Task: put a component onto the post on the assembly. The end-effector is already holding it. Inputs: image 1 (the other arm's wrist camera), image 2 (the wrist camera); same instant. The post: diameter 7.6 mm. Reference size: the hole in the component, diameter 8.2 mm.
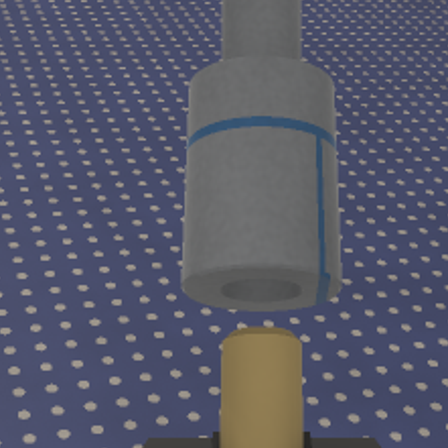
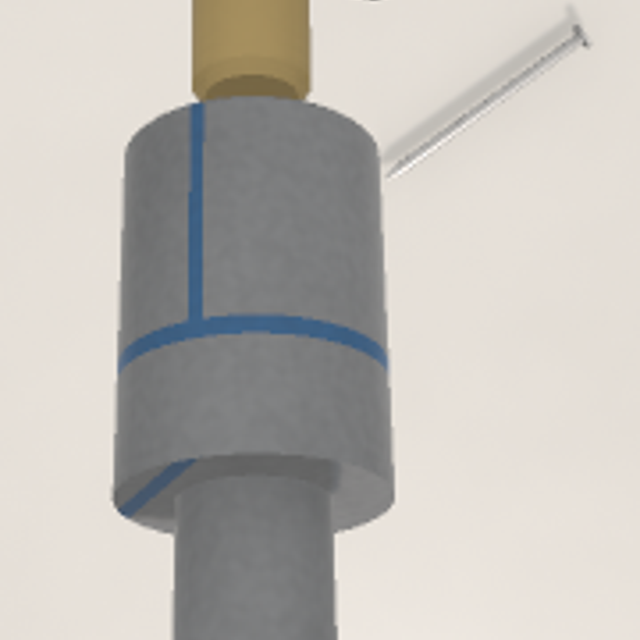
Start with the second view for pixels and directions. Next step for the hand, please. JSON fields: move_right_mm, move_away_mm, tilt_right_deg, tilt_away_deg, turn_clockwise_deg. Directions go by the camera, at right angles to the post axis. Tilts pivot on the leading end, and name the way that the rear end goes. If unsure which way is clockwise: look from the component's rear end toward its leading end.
{"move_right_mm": 0.0, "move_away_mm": 0.0, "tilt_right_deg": 0, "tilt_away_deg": 0, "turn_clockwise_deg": 0}

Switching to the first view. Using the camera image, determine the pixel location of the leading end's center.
[261, 290]

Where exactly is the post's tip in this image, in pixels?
[261, 334]

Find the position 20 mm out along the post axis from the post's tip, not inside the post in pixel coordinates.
[261, 138]

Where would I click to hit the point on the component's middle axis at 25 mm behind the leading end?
[261, 61]

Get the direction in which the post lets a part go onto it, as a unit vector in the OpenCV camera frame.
[0.00, 0.84, -0.54]

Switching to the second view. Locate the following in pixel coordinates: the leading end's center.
[252, 155]

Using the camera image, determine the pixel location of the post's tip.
[251, 98]

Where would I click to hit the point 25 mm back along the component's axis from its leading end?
[254, 561]

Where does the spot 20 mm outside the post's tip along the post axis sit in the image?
[253, 402]

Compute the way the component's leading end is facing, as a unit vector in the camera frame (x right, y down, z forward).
[-0.01, -0.84, 0.54]

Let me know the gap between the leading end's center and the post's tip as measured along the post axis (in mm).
4.1 mm

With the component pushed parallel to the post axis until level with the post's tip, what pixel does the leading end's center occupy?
[251, 98]

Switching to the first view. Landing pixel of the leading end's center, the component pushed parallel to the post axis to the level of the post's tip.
[261, 334]
